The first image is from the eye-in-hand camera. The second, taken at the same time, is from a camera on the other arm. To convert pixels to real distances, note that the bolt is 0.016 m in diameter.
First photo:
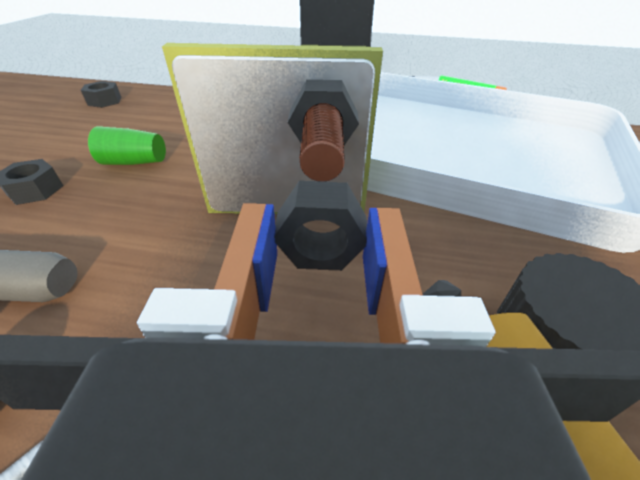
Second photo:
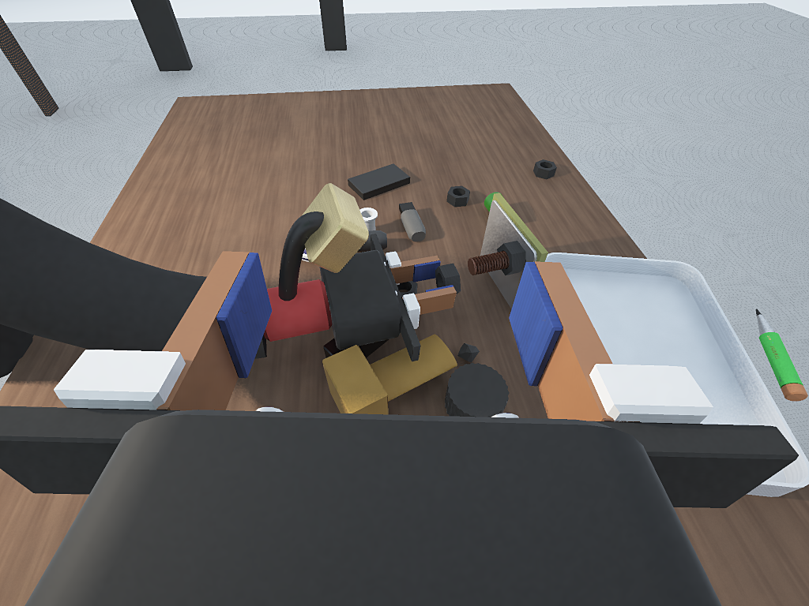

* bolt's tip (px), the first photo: (321, 163)
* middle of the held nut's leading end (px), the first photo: (322, 213)
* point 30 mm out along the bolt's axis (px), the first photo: (320, 218)
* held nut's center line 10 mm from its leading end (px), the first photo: (320, 233)
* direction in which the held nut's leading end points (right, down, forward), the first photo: [0.03, -0.68, 0.73]
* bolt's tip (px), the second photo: (471, 266)
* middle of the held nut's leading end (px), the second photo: (454, 279)
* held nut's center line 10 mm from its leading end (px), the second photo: (444, 281)
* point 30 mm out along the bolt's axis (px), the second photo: (438, 273)
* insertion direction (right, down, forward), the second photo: [0.96, -0.21, 0.19]
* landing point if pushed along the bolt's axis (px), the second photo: (469, 275)
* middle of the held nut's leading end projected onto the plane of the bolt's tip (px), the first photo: (322, 189)
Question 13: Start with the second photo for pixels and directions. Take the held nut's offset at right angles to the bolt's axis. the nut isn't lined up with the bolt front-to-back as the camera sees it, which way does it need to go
forward, toward the camera
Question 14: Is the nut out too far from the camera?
Yes
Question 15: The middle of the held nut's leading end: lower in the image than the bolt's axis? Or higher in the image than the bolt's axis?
lower
